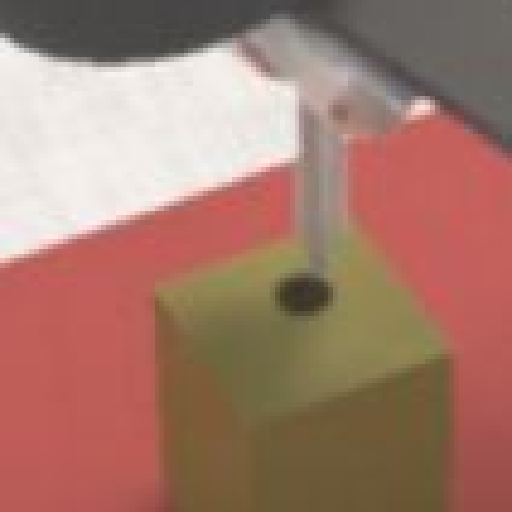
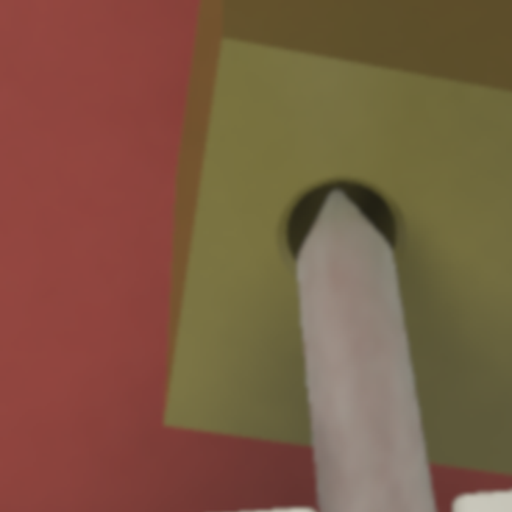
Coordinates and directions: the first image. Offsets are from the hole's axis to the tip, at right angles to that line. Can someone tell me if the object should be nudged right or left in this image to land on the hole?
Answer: It should be nudged left.
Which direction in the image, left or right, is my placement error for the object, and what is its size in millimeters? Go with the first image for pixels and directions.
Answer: Right, 2.2 mm
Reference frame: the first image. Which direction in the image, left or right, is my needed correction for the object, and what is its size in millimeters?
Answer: Left, 2.2 mm
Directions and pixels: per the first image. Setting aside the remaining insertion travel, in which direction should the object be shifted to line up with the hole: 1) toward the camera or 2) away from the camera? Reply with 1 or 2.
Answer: 1
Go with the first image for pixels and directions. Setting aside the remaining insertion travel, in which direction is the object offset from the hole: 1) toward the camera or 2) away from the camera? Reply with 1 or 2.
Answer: 2
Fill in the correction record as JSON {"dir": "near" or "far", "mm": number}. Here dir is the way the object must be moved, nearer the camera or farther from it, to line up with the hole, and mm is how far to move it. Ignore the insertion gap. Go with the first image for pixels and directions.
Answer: {"dir": "near", "mm": 2.1}
